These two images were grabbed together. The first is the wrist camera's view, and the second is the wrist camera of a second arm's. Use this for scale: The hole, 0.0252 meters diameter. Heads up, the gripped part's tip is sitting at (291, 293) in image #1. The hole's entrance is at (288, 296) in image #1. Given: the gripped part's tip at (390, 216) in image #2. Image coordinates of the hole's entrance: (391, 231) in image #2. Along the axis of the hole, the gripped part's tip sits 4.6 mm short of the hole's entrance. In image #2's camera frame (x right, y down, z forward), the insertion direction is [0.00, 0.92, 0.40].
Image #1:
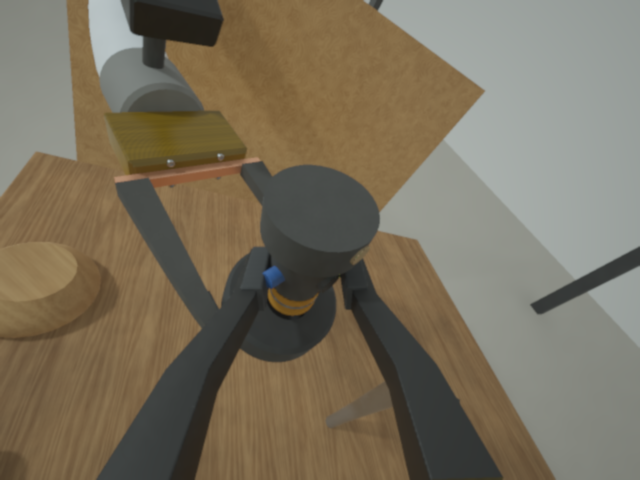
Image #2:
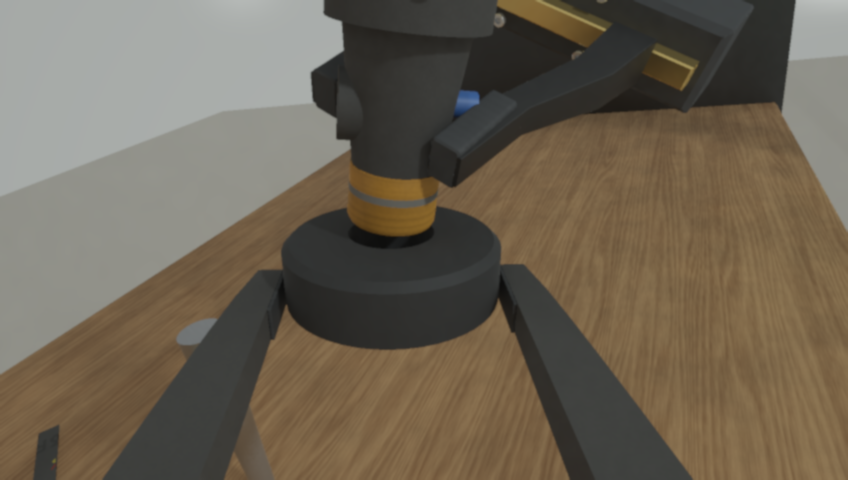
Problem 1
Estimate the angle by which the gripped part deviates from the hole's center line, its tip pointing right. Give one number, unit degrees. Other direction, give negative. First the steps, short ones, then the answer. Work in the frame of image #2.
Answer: Tip at (390, 216)
50 mm back along its center line: (408, 32)
If it were straight, that would be at (386, 29)
The difference has a component of 21.0 px right
At about 4.05 px/mm, that's 21.0 / 4.05 = 5.2 mm
Its back end leans asin(5.2 / 50) = 6° that way, so its tip points left
Answer: -6
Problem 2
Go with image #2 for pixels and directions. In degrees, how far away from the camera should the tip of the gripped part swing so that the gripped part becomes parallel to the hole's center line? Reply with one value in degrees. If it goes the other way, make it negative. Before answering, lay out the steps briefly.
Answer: If it were straight, the gripped part would be seen about 70° from end-on
It's seen about 64° from end-on
Its back end leans 70 - 64 = 6° towards the camera, so its tip points away from the camera
Answer: -6
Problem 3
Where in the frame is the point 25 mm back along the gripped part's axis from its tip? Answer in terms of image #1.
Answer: (300, 268)
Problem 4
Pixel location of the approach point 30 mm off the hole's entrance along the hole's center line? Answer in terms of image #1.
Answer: (308, 269)
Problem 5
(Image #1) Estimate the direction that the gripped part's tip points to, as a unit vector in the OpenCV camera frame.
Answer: [-0.23, 0.62, 0.75]
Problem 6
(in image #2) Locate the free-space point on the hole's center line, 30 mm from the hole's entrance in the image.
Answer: (389, 128)
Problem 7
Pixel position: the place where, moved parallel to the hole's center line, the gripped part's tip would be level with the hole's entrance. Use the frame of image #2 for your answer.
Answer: (391, 231)
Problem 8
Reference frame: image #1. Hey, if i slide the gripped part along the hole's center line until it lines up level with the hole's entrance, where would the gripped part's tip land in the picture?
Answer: (288, 296)
